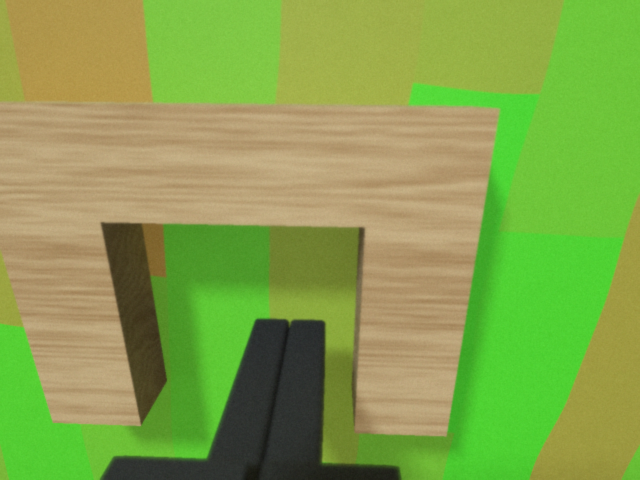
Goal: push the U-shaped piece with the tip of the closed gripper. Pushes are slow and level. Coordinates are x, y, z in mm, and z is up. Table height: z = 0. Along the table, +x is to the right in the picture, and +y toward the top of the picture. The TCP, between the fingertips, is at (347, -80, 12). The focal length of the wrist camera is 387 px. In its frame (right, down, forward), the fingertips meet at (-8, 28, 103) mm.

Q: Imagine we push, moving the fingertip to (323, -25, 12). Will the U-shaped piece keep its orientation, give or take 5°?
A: Yes.

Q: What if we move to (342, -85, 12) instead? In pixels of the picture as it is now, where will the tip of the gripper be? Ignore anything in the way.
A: (270, 360)

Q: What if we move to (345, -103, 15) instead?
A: (283, 421)

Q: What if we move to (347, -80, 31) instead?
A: (281, 401)

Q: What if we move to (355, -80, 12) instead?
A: (318, 347)

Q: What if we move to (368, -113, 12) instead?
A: (362, 440)
